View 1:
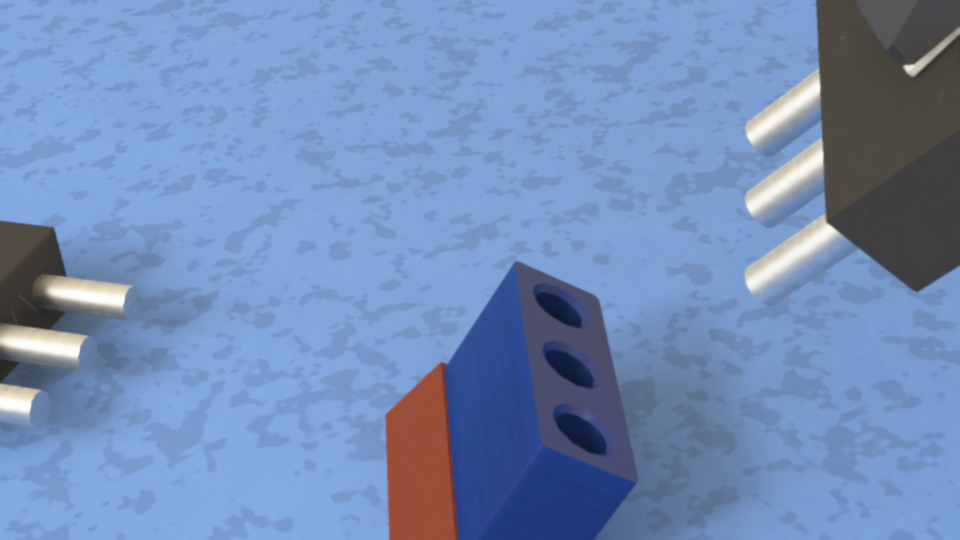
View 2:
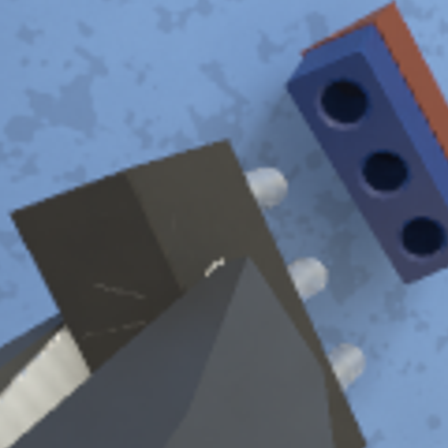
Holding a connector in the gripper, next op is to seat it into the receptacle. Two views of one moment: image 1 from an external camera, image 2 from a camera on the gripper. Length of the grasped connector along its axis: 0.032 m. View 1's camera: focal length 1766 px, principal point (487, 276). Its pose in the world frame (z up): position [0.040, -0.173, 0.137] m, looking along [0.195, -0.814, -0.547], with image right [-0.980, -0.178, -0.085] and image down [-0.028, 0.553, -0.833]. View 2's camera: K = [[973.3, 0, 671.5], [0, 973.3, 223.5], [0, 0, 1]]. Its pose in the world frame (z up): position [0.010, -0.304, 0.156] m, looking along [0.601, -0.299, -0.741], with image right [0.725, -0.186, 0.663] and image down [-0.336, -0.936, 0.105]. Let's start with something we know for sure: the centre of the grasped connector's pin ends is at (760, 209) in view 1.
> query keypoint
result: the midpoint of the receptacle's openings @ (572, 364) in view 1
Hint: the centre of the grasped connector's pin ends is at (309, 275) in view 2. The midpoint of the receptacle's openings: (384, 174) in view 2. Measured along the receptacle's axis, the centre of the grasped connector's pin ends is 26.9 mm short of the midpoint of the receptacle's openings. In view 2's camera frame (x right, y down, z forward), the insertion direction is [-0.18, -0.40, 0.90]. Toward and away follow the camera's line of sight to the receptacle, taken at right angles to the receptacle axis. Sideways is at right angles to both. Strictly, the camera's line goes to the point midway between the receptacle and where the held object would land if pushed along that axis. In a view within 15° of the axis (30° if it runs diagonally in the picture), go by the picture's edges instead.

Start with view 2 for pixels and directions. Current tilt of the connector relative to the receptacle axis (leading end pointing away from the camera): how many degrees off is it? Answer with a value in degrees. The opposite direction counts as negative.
+4

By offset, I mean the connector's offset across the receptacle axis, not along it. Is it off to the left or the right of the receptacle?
left

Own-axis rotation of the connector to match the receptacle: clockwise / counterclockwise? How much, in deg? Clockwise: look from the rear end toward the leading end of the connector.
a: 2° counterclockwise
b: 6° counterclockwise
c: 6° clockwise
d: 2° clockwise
a

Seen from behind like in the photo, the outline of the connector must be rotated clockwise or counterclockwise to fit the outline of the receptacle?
counterclockwise

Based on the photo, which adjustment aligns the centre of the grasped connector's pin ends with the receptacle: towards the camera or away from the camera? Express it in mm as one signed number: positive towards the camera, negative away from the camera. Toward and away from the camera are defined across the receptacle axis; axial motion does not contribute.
+5

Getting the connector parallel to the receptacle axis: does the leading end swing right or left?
Left

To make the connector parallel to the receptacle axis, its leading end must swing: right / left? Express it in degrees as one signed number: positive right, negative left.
-18
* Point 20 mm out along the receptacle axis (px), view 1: (666, 230)
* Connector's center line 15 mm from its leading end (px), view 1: (866, 133)
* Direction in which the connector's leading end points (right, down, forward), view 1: [-0.64, 0.50, 0.58]
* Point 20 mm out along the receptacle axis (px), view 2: (371, 228)
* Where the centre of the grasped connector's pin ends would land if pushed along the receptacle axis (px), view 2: (337, 195)
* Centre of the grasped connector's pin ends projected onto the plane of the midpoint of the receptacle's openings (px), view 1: (629, 388)

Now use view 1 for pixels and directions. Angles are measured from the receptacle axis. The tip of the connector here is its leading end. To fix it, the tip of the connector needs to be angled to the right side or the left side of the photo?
It needs to be angled to the right side.

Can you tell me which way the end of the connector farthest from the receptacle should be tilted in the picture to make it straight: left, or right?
Left
